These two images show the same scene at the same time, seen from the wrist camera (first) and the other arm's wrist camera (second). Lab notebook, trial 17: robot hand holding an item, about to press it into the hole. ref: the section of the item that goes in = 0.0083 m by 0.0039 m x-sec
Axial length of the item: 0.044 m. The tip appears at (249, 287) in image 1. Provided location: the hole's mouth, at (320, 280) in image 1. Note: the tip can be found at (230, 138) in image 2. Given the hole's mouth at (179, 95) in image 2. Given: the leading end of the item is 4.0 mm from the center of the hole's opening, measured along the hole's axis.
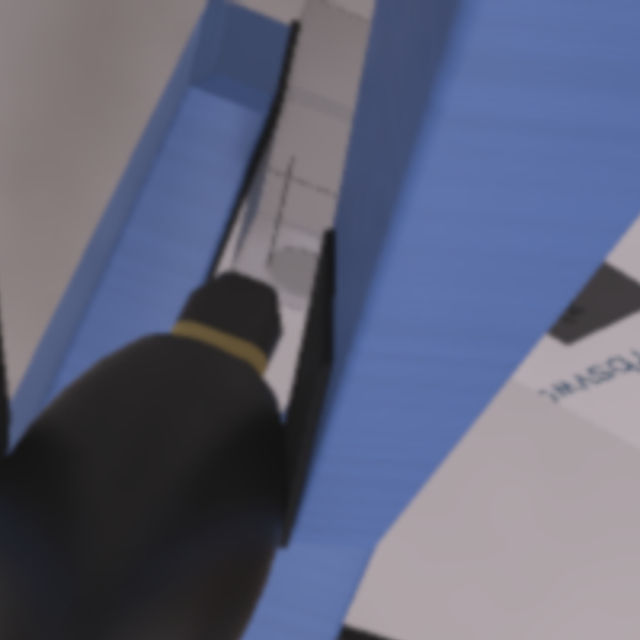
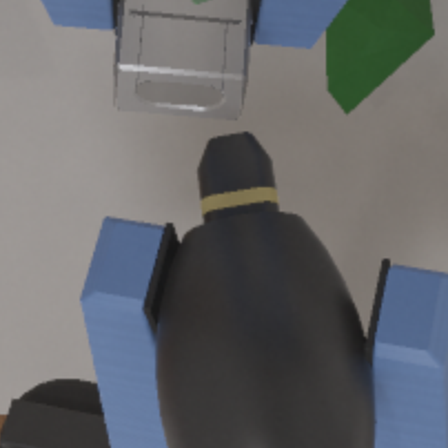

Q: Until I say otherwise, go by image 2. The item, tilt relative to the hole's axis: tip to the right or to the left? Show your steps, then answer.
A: Tip at (230, 138)
30 mm back along its center line: (267, 408)
If it were straight, that would be at (214, 407)
The difference has a component of 53.5 px to the right
At about 9.79 px/mm, that's 53.5 / 9.79 = 5.5 mm
Its tail end leans asin(5.5 / 30) = 11° that way, so its tip points to the left
Answer: Left

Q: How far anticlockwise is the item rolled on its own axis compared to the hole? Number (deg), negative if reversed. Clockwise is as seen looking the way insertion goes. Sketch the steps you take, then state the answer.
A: Across its tip, its midline runs from (207, 142) to (253, 134)
Matched to the hole, that would run from (207, 140) to (253, 136)
So it's rolled about 12° anticlockwise
Answer: 12

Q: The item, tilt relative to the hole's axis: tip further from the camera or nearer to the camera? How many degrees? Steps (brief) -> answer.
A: If it were straight, the item would be seen about 63° from end-on
It's seen about 66° from end-on
Its tail end leans 66 - 63 = 3° further from the camera, so its tip points nearer to the camera
Answer: 3° nearer

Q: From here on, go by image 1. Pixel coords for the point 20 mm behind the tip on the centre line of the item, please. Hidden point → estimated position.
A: (159, 475)

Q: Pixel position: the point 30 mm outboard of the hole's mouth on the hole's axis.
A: (252, 594)

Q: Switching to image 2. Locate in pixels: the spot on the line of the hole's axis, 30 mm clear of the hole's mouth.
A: (159, 362)

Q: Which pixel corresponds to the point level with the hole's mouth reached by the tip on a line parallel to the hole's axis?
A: (232, 105)

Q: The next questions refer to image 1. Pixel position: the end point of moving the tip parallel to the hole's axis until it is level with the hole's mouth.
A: (258, 247)

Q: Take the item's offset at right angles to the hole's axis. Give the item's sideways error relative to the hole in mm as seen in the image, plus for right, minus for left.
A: -5.6 mm

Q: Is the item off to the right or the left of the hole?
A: It's off to the left.
